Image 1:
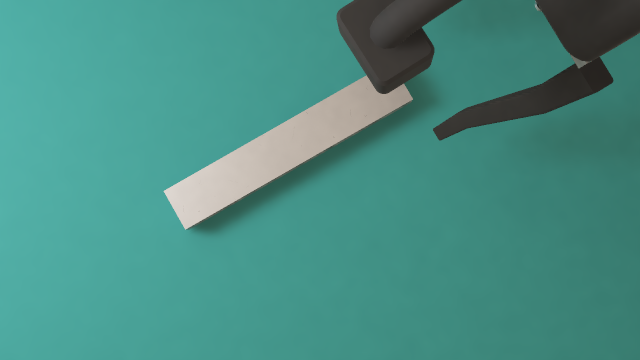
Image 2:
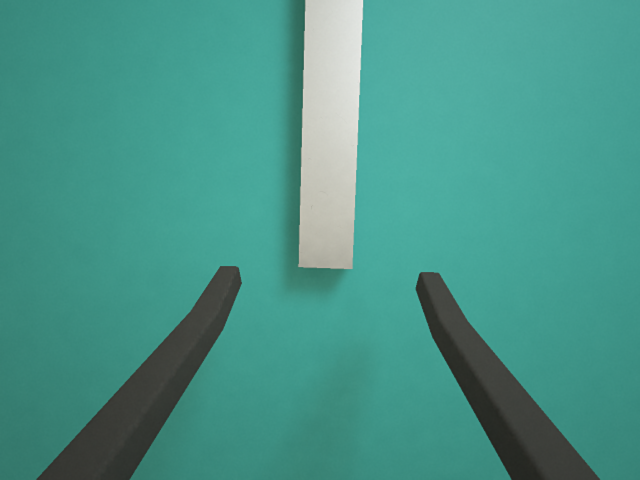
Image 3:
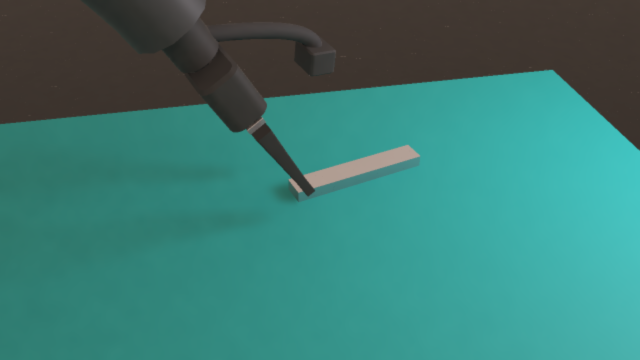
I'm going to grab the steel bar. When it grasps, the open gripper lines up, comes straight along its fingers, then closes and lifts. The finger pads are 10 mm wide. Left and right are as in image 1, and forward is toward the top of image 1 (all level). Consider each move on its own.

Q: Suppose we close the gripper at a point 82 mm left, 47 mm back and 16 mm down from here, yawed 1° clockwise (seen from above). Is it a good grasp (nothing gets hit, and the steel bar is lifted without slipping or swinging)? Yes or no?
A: No

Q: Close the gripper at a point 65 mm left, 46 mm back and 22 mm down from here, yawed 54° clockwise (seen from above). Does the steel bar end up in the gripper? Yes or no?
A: No

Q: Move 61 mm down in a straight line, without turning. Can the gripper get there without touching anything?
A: No.

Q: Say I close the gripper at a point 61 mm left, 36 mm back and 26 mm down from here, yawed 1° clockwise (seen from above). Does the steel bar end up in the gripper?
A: Yes

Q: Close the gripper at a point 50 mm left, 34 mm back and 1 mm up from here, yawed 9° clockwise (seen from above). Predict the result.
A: The fingers miss it, and close on air.

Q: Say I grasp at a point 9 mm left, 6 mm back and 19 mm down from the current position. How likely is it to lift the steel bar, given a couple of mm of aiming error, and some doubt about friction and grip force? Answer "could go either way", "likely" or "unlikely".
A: could go either way

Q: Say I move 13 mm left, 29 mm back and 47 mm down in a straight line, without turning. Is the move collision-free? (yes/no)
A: no

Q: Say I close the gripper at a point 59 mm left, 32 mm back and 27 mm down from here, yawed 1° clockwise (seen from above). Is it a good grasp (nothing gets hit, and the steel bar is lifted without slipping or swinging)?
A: Yes

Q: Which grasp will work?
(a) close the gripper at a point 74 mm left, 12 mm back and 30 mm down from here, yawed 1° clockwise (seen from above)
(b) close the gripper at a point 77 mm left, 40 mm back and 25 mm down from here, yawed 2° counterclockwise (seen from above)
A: (b)

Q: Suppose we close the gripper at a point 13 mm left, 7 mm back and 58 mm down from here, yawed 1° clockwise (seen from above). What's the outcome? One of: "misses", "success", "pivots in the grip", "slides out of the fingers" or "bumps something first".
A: bumps something first
